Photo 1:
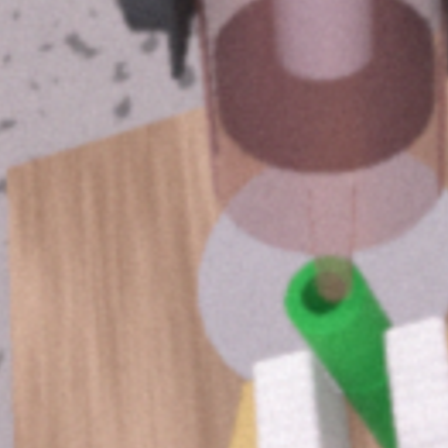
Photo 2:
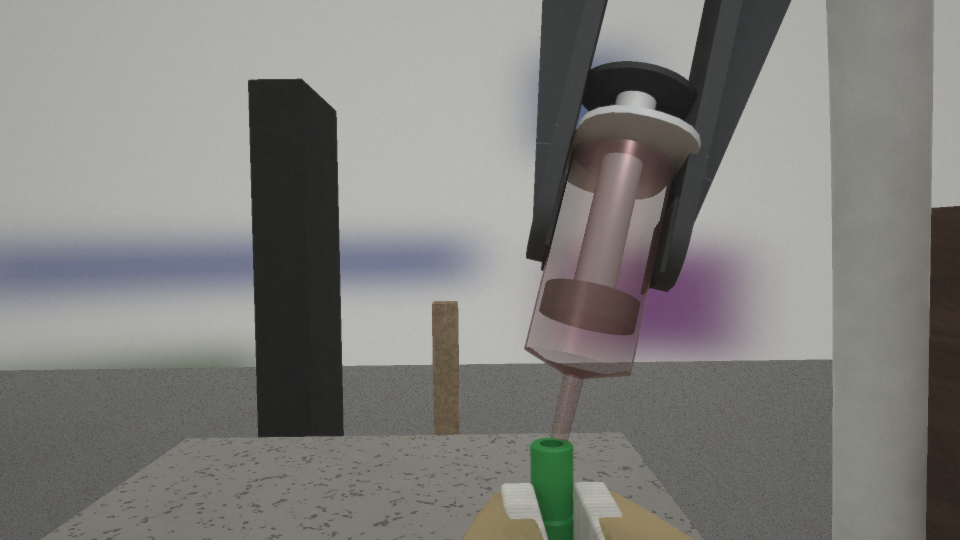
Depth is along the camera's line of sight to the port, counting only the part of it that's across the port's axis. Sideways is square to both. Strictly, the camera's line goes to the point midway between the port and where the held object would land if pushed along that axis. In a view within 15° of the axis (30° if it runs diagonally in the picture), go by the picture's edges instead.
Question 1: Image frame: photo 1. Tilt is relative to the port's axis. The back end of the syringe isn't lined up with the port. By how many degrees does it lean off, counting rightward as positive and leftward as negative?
+20°
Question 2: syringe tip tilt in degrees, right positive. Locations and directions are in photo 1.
-20
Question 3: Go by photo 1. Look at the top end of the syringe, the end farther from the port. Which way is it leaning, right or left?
Right
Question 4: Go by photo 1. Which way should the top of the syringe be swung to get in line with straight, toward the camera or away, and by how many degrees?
Toward the camera, 8°
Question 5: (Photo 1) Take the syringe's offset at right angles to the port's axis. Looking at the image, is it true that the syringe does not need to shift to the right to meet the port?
Yes
